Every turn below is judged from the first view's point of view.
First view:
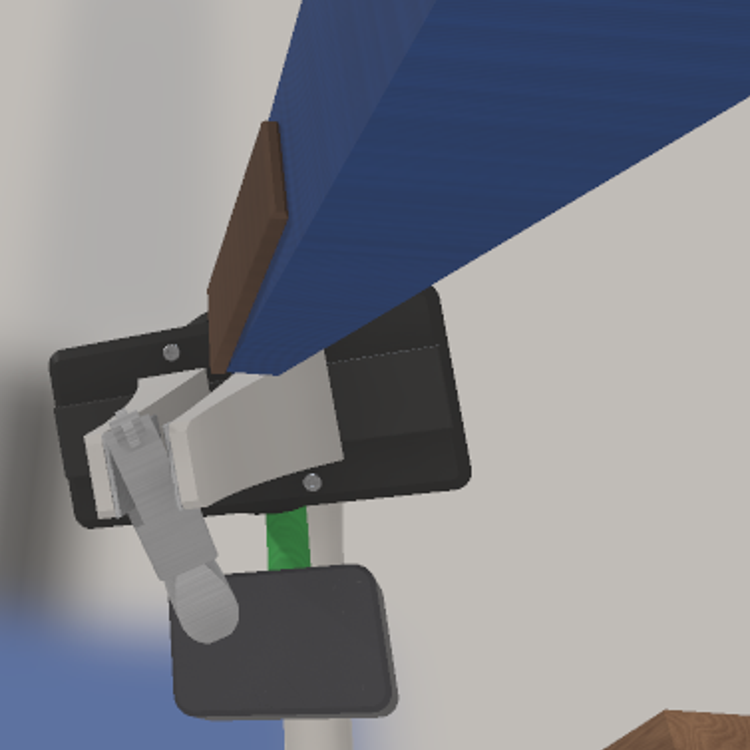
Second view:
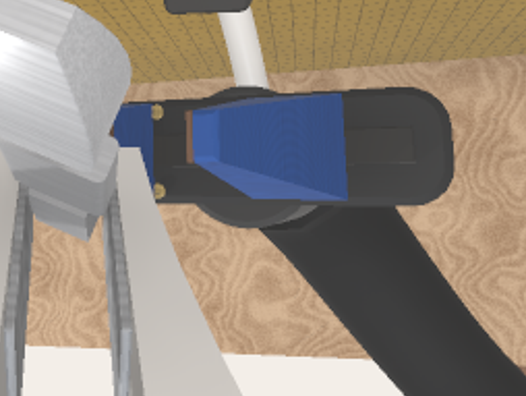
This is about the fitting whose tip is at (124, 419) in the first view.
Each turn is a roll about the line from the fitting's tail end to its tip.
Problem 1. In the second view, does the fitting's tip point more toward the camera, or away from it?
Away
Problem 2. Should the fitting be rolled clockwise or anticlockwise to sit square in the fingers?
Clockwise
